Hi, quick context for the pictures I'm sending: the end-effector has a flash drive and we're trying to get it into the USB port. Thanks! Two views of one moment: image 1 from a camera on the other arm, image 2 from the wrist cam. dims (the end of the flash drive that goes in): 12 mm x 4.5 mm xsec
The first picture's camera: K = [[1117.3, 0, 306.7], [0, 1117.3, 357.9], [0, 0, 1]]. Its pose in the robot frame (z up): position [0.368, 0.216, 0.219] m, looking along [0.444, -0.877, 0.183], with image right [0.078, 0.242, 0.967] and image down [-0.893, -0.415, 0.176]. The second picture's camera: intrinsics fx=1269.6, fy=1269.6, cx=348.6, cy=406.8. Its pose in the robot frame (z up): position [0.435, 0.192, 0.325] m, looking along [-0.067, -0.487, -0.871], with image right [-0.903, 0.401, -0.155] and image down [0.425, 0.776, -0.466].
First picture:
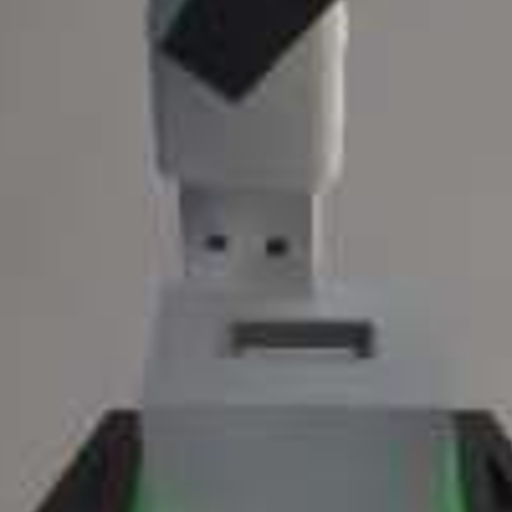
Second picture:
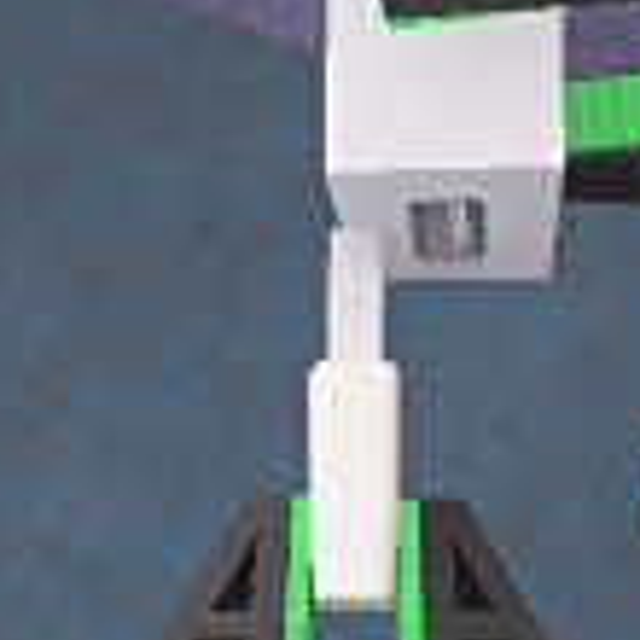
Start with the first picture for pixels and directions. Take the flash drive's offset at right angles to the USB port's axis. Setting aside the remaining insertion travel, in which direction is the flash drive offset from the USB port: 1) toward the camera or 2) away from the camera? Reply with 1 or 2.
2
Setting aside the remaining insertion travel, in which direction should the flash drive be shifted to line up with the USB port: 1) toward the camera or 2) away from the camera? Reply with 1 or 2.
1
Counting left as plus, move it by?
-4 mm
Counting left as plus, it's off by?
4 mm
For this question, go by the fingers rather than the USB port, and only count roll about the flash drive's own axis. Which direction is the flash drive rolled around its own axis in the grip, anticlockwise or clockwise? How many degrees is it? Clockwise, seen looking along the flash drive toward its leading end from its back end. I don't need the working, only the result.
0 degrees
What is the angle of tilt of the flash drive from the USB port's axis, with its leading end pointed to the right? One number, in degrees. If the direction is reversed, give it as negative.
-1
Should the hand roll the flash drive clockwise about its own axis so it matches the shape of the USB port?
No
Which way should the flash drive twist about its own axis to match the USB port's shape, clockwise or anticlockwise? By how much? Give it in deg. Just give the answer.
6 degrees anticlockwise
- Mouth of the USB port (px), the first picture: (298, 339)
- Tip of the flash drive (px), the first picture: (252, 284)
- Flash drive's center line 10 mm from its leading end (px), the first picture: (250, 189)
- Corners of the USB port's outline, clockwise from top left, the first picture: (229, 322), (368, 323), (369, 356), (225, 355)
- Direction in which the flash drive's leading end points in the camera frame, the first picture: [-0.01, 0.79, 0.61]
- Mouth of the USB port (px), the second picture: (448, 230)
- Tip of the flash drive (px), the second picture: (356, 253)
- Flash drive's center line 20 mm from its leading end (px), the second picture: (355, 471)
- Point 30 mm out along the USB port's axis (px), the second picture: (448, 581)
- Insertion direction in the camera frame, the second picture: [0.02, -0.97, 0.23]
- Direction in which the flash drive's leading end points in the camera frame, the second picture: [0.01, -0.97, 0.24]
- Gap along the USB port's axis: 0 mm
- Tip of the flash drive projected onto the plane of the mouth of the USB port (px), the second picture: (356, 250)
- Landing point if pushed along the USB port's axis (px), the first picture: (252, 286)
